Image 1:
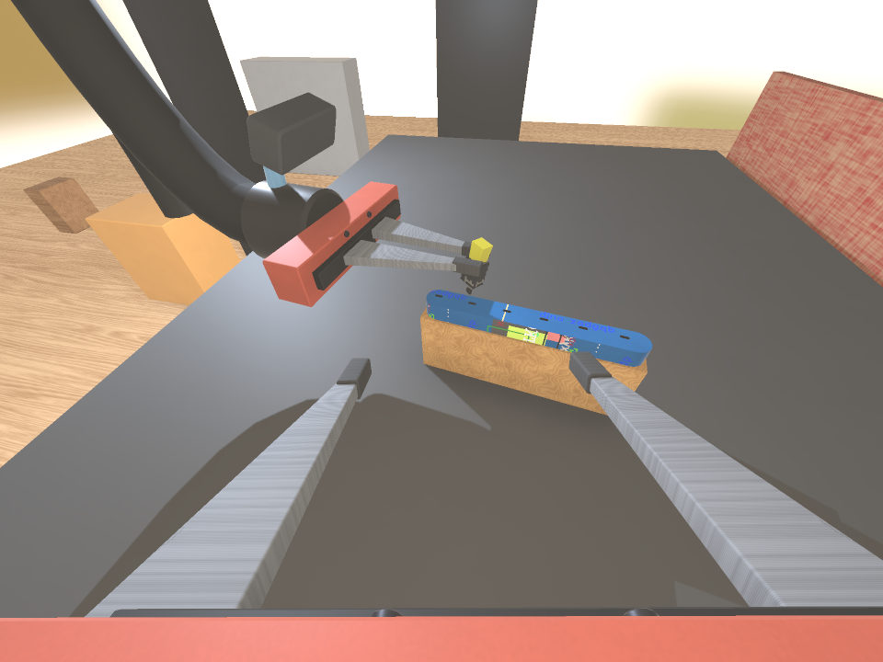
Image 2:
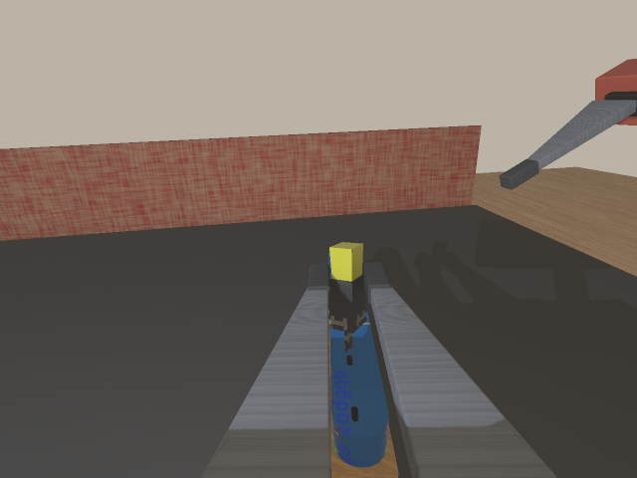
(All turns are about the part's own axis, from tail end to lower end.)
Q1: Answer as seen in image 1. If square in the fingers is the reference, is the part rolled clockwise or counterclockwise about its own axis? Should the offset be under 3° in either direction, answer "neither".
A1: Clockwise

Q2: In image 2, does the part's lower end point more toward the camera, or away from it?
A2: Away
